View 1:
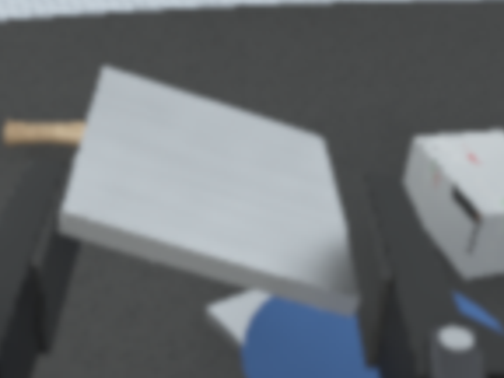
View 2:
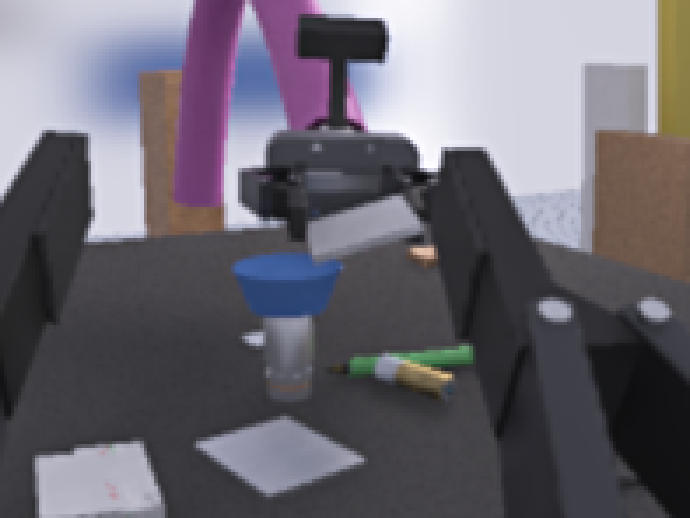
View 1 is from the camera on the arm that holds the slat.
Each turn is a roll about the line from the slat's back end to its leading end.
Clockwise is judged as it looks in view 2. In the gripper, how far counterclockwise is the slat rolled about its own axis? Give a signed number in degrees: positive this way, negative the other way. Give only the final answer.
18

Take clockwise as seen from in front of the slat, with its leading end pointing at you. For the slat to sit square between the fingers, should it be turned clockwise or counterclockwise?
Clockwise

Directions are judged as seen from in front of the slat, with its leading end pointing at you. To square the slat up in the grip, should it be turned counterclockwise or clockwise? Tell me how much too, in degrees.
Clockwise, 18°

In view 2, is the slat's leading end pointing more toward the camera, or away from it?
Toward

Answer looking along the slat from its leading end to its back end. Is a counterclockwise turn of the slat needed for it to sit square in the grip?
No
